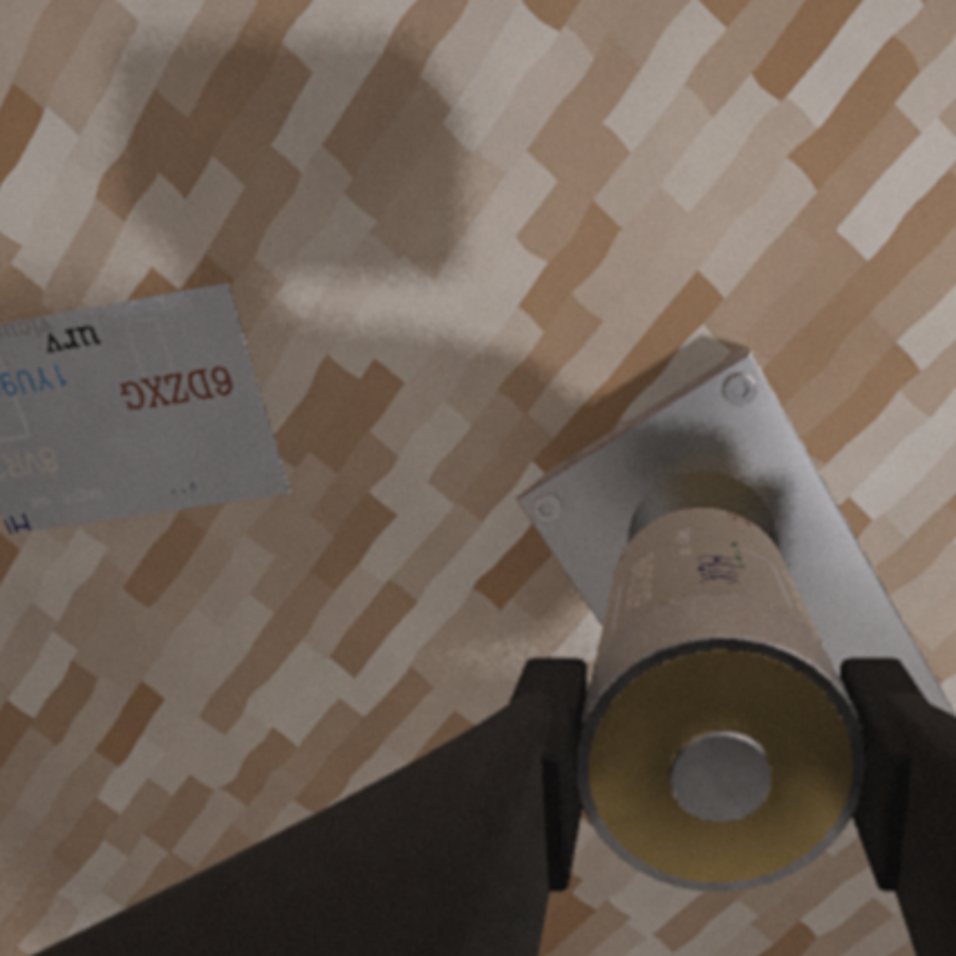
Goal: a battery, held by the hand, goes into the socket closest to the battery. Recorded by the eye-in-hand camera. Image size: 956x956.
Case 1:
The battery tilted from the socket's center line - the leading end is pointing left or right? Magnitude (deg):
left, 4°
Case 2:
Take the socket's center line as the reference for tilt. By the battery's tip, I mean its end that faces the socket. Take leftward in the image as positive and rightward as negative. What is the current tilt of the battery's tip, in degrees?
4°
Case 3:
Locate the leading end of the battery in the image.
(700, 594)
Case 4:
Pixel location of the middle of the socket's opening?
(702, 545)
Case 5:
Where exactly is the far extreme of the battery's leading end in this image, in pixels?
(689, 674)
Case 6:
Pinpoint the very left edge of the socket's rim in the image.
(627, 535)
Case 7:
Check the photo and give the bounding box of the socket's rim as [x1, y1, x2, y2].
[627, 471, 777, 615]
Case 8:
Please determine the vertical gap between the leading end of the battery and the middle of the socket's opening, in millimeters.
30.8 mm
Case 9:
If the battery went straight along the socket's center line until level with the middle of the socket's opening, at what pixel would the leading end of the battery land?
(706, 548)
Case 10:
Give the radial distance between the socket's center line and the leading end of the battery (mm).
1.1 mm
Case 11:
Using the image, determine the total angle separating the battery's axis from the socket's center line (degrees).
5°
